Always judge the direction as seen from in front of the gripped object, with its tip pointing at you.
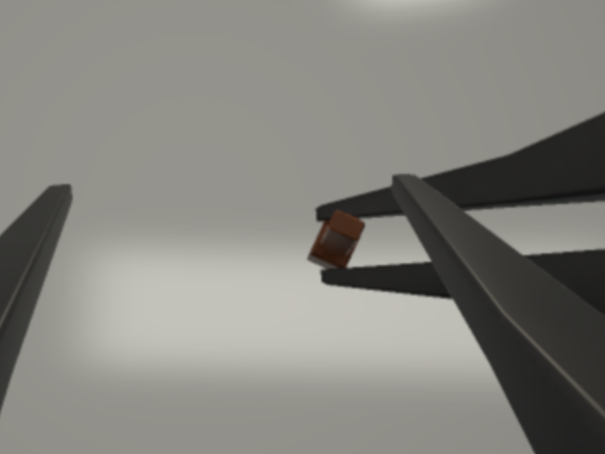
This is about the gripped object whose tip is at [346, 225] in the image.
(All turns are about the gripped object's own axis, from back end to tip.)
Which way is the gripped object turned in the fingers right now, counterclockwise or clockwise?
Clockwise
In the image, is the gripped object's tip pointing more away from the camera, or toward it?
Toward
